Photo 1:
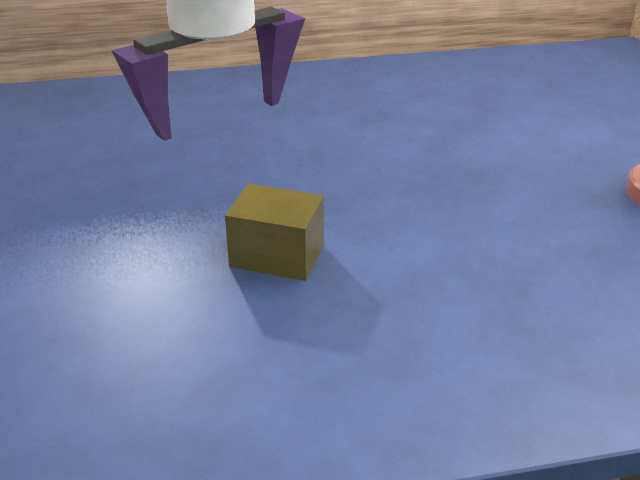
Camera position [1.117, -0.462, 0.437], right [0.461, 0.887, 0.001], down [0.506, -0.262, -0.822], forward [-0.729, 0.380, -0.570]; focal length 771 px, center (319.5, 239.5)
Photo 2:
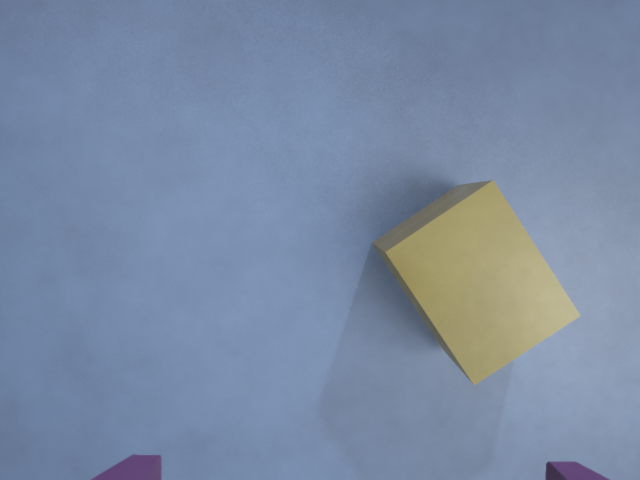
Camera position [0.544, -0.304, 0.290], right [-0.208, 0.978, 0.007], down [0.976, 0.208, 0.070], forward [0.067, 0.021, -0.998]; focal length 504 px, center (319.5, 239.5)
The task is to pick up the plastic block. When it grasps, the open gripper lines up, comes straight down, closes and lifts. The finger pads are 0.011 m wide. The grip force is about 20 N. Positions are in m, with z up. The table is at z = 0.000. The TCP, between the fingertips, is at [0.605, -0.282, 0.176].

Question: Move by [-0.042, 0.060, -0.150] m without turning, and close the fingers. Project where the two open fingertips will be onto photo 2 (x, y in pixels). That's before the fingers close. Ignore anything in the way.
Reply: [375, 271] and [545, 274]

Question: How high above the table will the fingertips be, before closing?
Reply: 0.026 m

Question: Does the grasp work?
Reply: Yes
